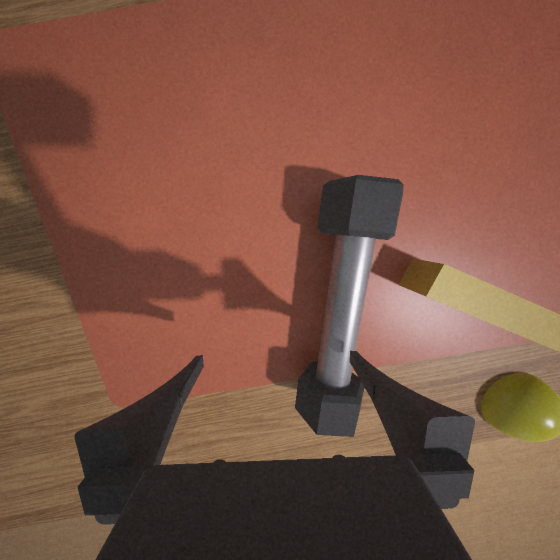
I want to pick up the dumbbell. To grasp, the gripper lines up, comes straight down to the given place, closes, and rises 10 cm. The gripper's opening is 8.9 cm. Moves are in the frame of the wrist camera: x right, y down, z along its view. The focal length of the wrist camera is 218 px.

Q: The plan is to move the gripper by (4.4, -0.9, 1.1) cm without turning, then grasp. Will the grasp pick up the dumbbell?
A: No
